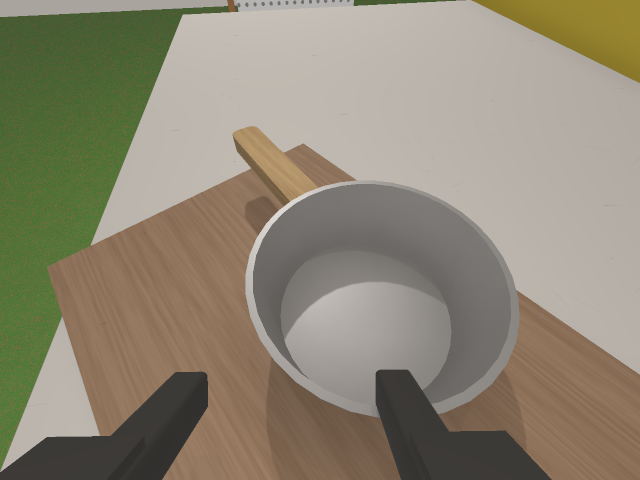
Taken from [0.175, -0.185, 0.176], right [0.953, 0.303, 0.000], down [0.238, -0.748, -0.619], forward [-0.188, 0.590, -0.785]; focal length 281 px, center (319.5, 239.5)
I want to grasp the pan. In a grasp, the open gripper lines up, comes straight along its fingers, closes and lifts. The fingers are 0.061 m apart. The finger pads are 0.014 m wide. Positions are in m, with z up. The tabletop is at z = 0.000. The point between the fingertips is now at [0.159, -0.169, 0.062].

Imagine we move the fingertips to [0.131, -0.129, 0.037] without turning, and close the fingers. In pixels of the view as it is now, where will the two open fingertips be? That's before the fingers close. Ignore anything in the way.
[217, 302] and [330, 301]

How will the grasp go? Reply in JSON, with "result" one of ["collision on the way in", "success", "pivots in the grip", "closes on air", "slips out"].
{"result": "pivots in the grip"}
